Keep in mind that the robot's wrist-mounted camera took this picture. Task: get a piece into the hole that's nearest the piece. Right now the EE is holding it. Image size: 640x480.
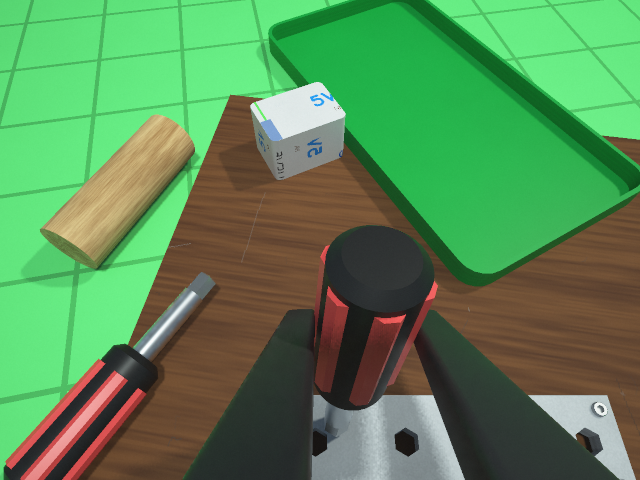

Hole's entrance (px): x=315, y=441
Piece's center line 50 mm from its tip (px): x=352, y=364
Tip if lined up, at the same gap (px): x=315, y=440
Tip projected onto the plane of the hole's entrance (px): x=335, y=425
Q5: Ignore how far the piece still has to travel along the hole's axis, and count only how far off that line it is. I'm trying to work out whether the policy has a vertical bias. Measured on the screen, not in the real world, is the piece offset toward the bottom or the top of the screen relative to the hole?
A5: Top
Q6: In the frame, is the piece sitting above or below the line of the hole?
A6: Above
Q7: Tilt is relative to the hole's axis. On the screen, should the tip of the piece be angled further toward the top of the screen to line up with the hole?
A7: Yes
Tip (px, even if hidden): x=335, y=424
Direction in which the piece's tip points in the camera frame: [-0.07, 0.66, 0.75]
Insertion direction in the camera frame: [0.00, 0.54, 0.84]
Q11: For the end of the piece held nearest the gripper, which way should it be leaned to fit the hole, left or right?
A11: left
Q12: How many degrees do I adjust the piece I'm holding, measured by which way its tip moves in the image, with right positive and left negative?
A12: 3.8°
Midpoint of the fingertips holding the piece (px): x=361, y=317
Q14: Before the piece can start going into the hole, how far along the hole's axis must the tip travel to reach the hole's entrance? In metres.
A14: Unclear from nearly end-on: about 0.0000 to 0.0120 m. A side view would settle it.
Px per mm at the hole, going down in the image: 3.0
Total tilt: 9.4 degrees
